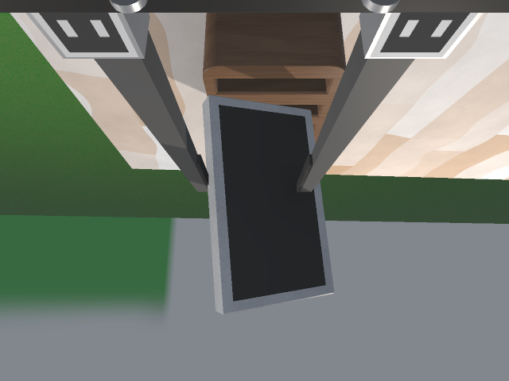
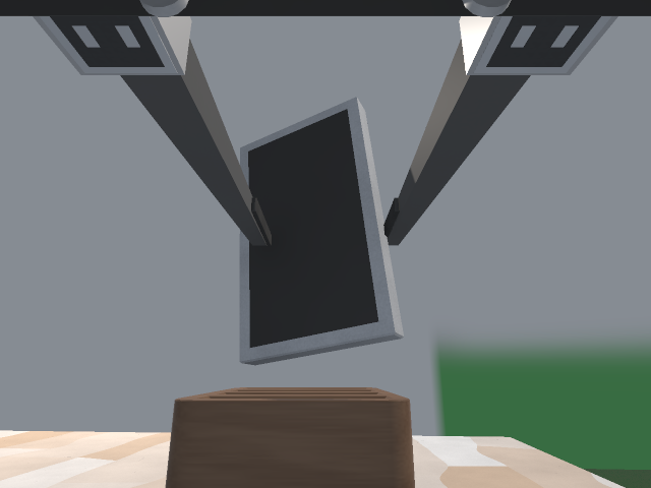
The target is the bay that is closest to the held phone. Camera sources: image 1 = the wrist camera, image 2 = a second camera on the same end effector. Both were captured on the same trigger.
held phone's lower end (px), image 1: (259, 106)
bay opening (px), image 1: (272, 86)
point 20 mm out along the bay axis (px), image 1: (273, 117)
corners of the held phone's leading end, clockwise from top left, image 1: (209, 94), (309, 109), (300, 115), (203, 102)
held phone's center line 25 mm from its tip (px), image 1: (263, 149)
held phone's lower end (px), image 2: (317, 351)
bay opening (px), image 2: (296, 397)
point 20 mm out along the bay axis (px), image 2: (297, 340)
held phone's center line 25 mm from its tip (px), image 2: (312, 286)
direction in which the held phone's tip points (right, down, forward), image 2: [0.09, 0.90, -0.42]
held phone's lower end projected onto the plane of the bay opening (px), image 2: (317, 397)
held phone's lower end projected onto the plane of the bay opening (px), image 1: (259, 82)

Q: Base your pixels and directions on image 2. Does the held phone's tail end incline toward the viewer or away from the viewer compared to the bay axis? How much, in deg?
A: 8° away

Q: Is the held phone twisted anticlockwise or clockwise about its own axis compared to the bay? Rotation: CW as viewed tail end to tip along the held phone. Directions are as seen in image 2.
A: clockwise

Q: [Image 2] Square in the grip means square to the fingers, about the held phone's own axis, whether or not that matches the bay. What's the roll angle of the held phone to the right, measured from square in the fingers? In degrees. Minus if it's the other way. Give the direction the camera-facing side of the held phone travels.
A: -27

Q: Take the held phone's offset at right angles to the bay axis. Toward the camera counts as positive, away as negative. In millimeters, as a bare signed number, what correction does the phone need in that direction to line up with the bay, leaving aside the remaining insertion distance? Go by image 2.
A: -4.6
